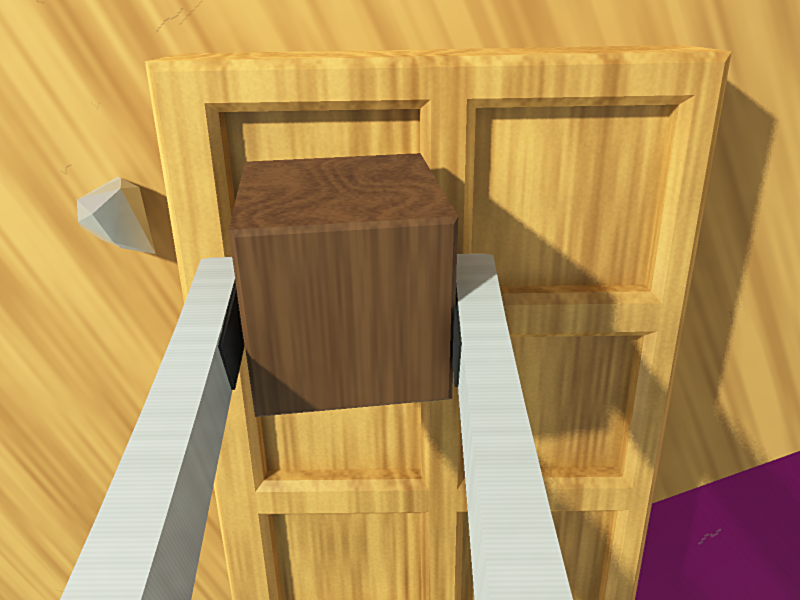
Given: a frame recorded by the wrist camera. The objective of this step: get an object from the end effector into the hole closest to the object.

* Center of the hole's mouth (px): (324,211)
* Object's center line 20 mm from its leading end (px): (344,280)
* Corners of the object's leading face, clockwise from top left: (250,164), (415,156), (415,299), (268,310)
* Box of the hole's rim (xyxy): [215, 110, 421, 300]
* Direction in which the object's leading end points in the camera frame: [-0.13, -0.47, 0.87]
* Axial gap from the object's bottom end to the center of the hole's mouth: 5.7 mm
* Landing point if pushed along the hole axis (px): (340,227)
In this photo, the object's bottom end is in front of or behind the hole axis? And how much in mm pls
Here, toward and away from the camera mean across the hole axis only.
Behind, 2.4 mm
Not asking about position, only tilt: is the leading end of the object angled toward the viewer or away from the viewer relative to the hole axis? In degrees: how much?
Toward, 1°
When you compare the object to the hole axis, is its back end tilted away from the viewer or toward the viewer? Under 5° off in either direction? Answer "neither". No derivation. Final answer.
neither
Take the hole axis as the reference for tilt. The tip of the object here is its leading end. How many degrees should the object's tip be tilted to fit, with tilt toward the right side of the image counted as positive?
9°
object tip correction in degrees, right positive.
9
